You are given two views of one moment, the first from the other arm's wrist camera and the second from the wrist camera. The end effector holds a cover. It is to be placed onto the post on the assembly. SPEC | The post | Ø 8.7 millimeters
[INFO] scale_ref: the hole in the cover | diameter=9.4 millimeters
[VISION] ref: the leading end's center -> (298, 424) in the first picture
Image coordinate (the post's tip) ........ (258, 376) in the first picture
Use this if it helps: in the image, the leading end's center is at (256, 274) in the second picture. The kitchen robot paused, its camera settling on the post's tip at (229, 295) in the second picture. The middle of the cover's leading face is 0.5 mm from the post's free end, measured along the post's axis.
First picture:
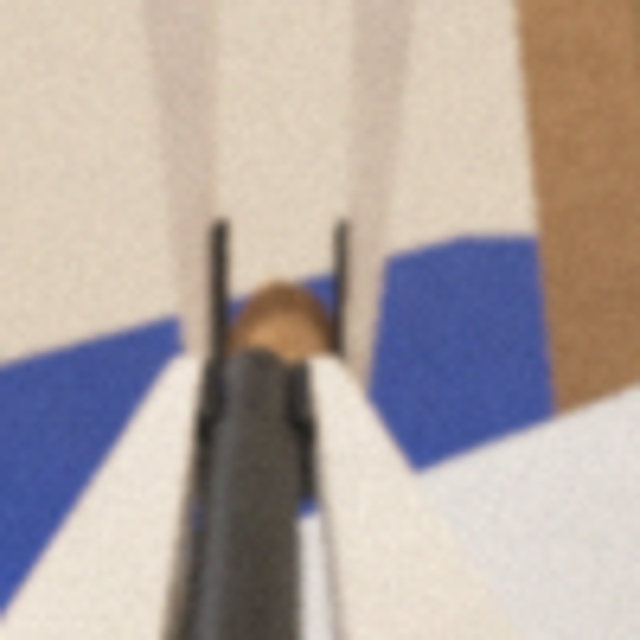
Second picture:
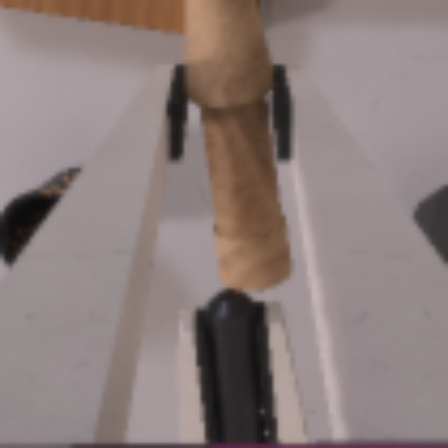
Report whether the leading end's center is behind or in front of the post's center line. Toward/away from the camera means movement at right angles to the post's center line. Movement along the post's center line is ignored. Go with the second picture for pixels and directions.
behind
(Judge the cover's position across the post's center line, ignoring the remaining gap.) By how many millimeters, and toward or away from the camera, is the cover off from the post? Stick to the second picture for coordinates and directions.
6.2 mm away from the camera.
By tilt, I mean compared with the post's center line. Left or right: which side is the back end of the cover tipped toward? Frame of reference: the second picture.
Left
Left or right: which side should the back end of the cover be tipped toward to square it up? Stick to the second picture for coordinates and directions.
Right
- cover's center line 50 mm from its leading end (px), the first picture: (278, 331)
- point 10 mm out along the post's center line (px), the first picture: (259, 355)
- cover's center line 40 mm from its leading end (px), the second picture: (228, 64)
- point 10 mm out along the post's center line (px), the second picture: (225, 243)
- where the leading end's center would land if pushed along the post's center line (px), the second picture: (256, 277)
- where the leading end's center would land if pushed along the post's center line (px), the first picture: (298, 425)
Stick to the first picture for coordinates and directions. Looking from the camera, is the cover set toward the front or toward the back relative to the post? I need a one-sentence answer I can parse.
It is set toward the back.
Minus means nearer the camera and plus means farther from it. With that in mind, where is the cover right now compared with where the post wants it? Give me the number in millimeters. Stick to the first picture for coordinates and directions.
+6.3 mm
